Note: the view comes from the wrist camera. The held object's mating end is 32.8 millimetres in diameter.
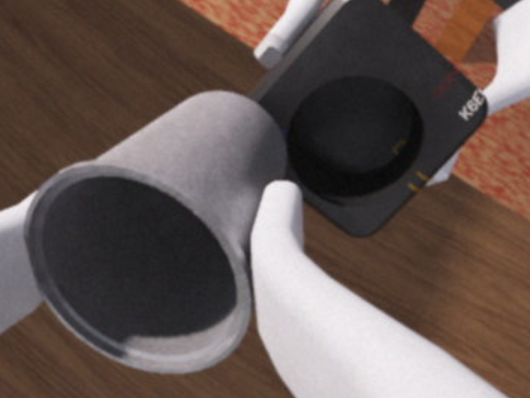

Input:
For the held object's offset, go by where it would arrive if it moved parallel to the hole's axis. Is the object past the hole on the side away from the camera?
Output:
Yes

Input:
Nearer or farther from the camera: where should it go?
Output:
nearer

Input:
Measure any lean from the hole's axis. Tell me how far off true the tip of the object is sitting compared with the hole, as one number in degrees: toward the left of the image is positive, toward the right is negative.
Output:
-3°

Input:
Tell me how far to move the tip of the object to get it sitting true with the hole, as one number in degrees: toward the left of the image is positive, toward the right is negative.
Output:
3°

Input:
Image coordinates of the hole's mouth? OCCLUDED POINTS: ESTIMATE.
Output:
(356, 144)

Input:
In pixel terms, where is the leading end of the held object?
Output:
(223, 154)

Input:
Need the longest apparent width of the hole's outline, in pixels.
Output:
139

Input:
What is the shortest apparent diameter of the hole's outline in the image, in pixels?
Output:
130

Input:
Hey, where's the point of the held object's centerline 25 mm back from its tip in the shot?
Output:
(192, 195)

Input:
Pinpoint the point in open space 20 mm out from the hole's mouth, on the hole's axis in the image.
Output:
(361, 174)

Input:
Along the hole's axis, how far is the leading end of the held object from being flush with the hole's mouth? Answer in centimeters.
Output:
0.43 cm

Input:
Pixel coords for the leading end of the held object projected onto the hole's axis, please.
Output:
(357, 150)

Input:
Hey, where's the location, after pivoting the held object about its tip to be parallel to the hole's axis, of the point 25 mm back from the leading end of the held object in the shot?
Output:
(198, 195)

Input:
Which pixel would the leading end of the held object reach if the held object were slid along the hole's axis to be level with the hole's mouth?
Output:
(226, 148)
